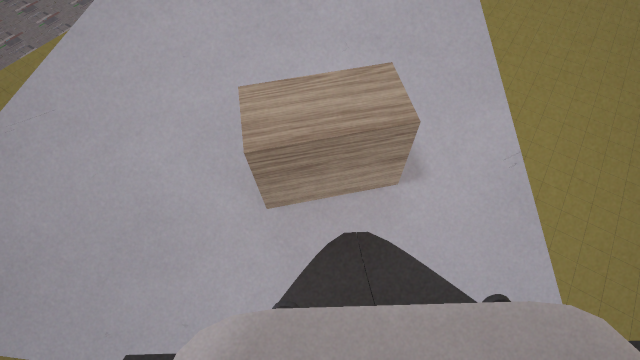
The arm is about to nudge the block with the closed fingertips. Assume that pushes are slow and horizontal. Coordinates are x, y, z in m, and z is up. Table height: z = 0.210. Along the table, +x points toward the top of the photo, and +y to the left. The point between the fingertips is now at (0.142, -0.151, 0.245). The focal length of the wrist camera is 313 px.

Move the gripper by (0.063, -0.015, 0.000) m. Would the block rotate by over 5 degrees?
Yes.
